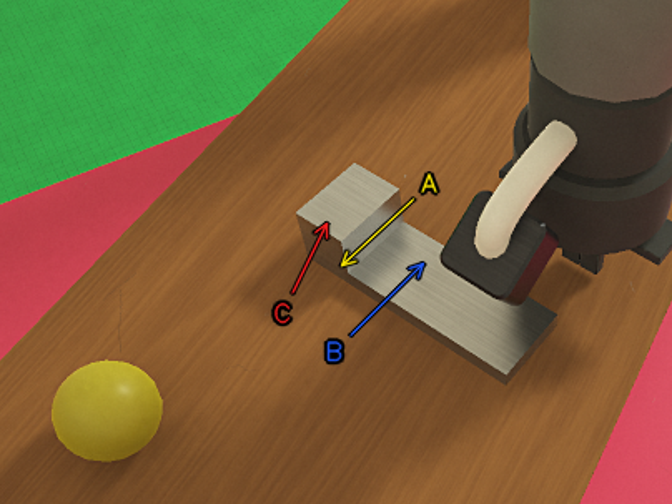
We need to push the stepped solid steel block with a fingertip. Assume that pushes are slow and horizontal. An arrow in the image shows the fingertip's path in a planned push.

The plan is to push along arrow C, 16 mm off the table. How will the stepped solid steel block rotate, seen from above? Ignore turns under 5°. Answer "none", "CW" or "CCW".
CW
